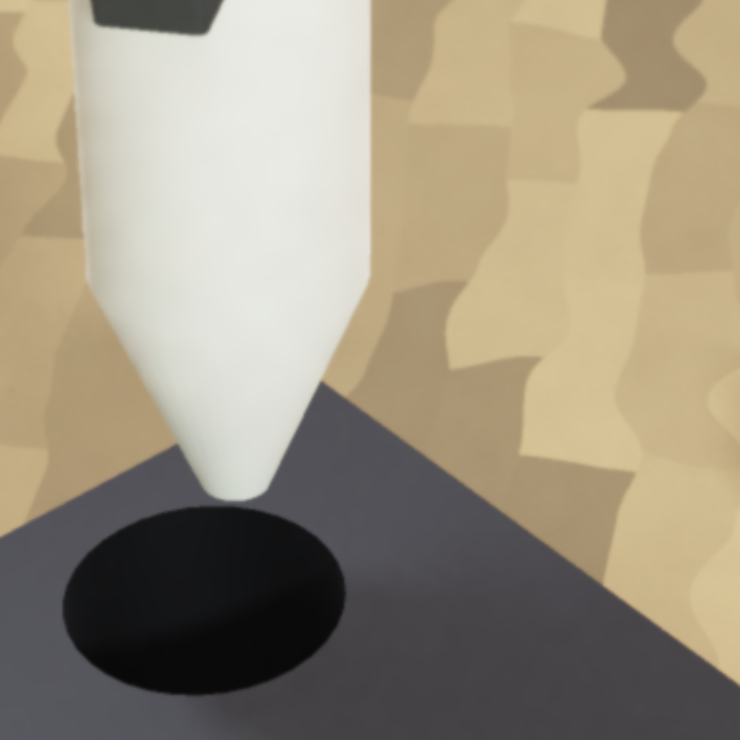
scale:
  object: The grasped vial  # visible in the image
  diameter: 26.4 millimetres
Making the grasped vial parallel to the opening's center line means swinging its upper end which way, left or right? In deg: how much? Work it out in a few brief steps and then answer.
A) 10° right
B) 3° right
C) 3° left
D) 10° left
Tip at [235, 482]
30 mm back along its center line: [227, 210]
If it were straight, that would be at [211, 234]
The difference has a component of 18.1 px right
At about 10.91 px/mm, that's 18.1 / 10.91 = 1.7 mm
Its upper end leans asin(1.7 / 30) = 3° that way, so its tip points left
Answer: C

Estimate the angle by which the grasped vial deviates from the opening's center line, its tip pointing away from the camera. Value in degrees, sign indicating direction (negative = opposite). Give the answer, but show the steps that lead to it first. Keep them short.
Tip at [235, 482]
30 mm back along its center line: [227, 210]
If it were straight, that would be at [211, 234]
The difference has a component of 24.6 px away from the camera
At about 6.24 px/mm, that's 24.6 / 6.24 = 3.9 mm
Its upper end leans asin(3.9 / 30) = 7° that way, so its tip points towards the camera
Answer: -7

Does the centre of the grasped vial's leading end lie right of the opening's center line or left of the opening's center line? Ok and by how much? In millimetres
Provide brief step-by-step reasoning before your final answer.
Tip at [235, 482], opening at [205, 597]
Gap along the axis ≈ 15.1 mm
Pushed straight in, it lands at [246, 594]
Its miss has a component of 41.4 px right
Scale that way ≈ 9.82 px/mm
Offset = 41.4 / 9.82 = 4.2 mm
Answer: right, 4.2 mm

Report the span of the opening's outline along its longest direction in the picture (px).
283 px

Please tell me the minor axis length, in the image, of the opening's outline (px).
188 px

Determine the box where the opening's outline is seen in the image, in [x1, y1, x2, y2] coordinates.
[62, 506, 345, 695]

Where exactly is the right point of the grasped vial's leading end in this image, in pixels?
[268, 481]

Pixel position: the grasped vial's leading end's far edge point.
[233, 465]

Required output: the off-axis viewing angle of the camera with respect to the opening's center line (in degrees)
48°

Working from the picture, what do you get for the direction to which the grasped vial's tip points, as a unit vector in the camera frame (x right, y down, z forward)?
[-0.07, 0.81, 0.58]

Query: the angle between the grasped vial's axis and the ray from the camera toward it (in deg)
58°

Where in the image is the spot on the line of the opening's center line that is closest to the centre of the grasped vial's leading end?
[192, 485]
